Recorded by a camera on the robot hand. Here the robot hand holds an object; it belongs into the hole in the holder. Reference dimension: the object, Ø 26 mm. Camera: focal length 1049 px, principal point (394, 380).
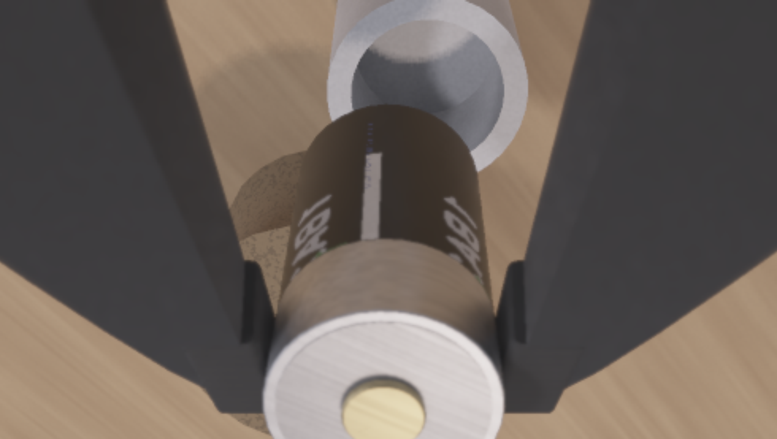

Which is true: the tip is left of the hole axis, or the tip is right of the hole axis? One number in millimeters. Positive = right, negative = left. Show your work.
Tip at (388, 187), hole at (427, 95)
Gap along the axis ≈ 37.8 mm
Pushed straight in, it lands at (389, 82)
Its miss has a component of 37.6 px left
Scale that way ≈ 5.77 px/mm
Offset = 37.6 / 5.77 = 6.5 mm
So: -6.5

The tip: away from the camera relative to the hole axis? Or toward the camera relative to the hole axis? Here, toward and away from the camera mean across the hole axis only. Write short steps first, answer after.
Tip at (388, 187), hole at (427, 95)
Gap along the axis ≈ 37.8 mm
Pushed straight in, it lands at (389, 82)
Its miss has a component of 14.4 px toward the camera
Scale that way ≈ 5.5 px/mm
Offset = 14.4 / 5.5 = 2.6 mm
So: toward
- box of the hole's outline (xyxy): [351, 20, 503, 164]
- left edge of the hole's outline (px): (351, 98)
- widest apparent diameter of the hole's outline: 153 px
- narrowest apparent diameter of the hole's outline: 144 px
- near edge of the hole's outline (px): (426, 19)
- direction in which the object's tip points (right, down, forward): [0.01, -0.62, 0.78]
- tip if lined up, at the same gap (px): (433, 202)
